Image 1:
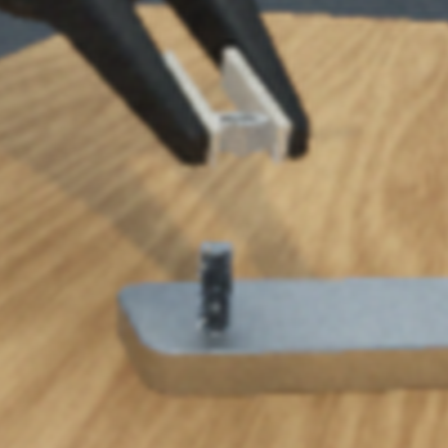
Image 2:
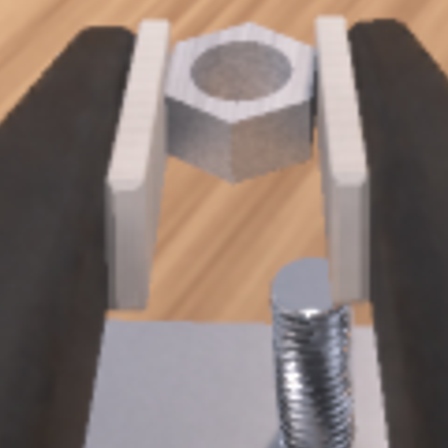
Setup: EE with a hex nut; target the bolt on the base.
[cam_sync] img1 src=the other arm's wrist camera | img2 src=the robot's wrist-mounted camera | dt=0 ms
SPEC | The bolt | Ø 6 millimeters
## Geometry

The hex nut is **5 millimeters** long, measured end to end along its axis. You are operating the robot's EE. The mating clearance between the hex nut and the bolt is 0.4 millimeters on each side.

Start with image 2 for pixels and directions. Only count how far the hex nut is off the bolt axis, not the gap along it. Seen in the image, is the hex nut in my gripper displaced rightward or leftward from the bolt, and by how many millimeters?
Leftward, 4.2 mm
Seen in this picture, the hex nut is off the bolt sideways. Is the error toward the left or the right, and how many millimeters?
Toward the left, 4.2 mm
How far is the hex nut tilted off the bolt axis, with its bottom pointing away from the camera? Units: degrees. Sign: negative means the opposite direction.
-1
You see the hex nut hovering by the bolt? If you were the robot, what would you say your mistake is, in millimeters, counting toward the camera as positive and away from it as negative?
+2.9 mm
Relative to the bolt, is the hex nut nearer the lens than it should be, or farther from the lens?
Nearer
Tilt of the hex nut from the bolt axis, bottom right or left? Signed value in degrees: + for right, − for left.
-2
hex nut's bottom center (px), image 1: [238, 147]
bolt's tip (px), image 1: [217, 245]
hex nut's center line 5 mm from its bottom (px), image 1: [238, 119]
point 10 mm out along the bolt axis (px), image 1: [219, 187]
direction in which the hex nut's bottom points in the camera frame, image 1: [0.00, 0.98, 0.21]
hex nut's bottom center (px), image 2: [242, 133]
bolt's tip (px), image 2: [310, 283]
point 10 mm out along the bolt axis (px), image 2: [305, 173]
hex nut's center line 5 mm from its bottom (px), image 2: [241, 71]
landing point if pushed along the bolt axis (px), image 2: [253, 317]
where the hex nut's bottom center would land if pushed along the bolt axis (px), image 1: [234, 239]
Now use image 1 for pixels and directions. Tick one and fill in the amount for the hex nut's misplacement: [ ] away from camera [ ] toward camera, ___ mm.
Away from camera, 4.3 mm
